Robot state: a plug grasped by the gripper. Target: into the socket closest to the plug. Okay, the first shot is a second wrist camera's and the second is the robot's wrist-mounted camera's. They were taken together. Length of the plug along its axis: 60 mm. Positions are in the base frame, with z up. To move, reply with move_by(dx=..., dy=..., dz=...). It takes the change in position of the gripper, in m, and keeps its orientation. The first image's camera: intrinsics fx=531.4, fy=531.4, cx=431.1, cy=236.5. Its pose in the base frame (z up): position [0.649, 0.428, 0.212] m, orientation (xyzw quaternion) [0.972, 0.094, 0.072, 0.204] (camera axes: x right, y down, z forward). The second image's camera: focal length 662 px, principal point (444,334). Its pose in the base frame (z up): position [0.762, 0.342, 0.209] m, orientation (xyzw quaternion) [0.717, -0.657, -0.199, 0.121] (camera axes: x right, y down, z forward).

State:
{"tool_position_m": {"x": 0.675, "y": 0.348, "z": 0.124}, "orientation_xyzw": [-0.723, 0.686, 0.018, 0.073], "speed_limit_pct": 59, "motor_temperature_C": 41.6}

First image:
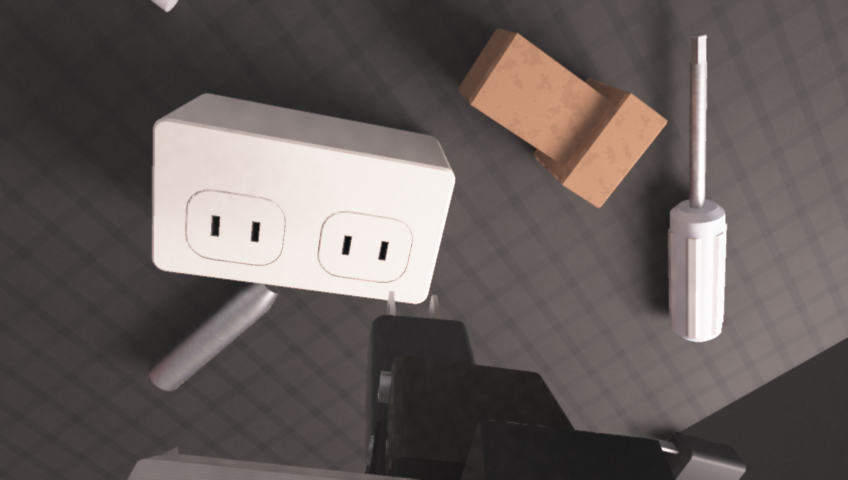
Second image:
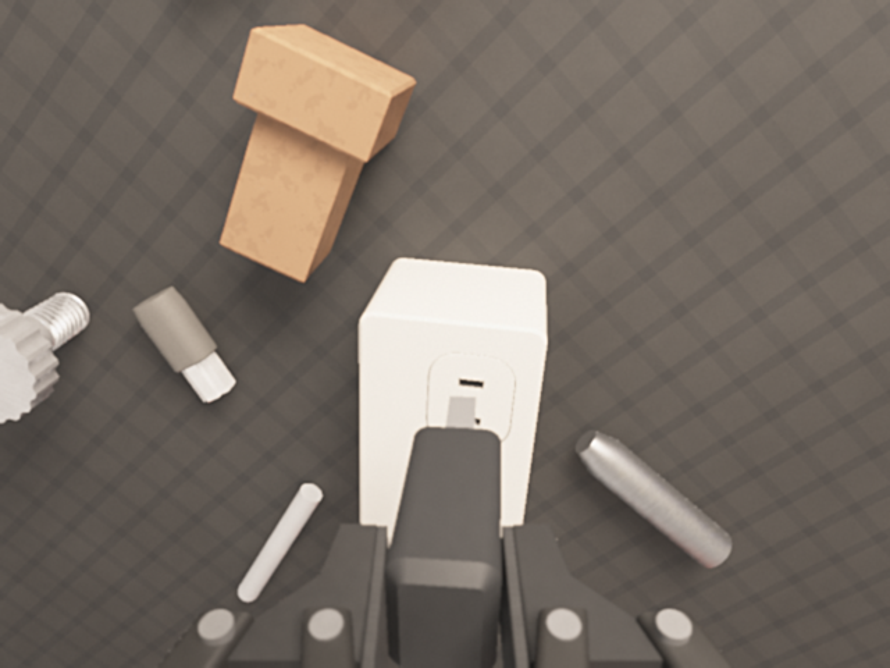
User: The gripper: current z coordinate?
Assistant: 0.124

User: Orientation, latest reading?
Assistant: [-0.723, 0.686, 0.018, 0.073]

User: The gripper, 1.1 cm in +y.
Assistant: move_by(dx=0.000, dy=0.011, dz=0.000)
